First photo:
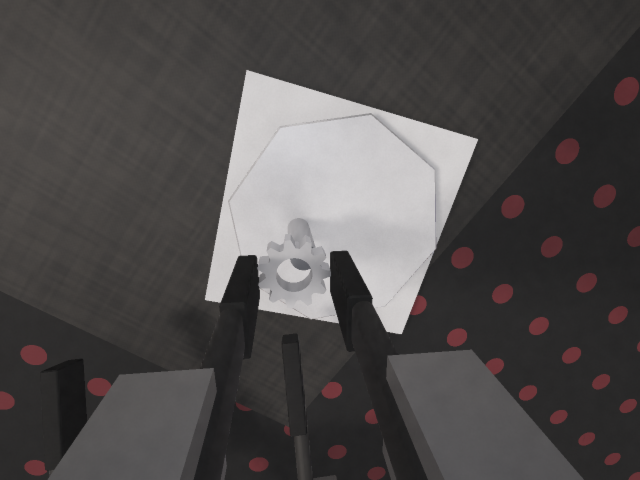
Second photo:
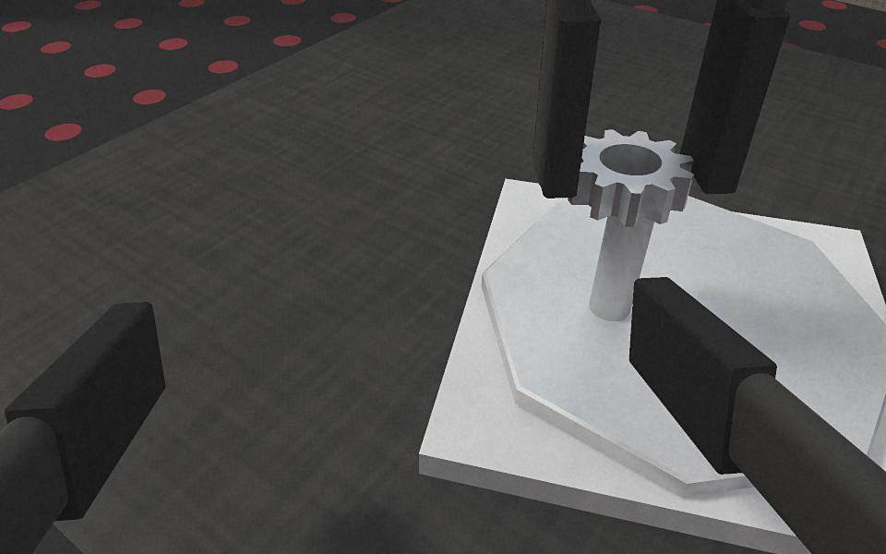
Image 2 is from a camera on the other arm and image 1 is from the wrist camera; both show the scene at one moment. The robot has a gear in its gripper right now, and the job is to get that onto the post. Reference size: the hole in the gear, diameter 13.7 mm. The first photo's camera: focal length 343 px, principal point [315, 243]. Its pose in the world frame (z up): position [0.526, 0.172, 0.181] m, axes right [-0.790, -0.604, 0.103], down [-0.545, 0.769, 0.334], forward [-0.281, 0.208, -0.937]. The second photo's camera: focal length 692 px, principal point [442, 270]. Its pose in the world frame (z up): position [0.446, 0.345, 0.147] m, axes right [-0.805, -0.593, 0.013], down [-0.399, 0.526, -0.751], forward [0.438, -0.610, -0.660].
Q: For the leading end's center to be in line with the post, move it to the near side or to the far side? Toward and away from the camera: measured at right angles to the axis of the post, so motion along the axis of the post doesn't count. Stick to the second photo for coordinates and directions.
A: far side
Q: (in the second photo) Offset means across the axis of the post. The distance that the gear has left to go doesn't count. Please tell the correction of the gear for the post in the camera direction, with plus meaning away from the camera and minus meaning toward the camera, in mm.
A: +5 mm
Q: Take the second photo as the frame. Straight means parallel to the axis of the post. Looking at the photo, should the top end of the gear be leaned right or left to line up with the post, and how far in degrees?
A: Right, 2°
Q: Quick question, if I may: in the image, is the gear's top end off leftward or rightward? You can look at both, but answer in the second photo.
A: It is off 2° leftward.
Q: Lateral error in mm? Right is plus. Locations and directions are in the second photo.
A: -3 mm
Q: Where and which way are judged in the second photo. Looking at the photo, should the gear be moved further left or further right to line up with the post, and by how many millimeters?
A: Further right, 3 mm
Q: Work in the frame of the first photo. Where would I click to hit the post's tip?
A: [304, 257]
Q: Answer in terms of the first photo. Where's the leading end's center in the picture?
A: [293, 266]
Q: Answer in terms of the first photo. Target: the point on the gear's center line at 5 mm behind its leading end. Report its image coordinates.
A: [293, 271]
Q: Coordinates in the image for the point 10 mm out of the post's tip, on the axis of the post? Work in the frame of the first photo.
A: [306, 267]
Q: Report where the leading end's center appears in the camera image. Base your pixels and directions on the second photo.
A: [624, 191]
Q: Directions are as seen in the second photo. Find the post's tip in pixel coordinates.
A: [638, 187]
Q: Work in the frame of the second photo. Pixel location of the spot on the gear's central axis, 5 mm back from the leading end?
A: [627, 173]
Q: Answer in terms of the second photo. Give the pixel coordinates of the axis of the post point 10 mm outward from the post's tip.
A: [647, 150]
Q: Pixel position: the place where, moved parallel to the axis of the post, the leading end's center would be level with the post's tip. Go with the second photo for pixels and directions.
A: [623, 195]
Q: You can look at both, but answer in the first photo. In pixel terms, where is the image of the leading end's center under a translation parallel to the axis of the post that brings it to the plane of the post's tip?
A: [293, 265]
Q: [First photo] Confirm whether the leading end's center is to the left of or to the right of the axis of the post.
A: left
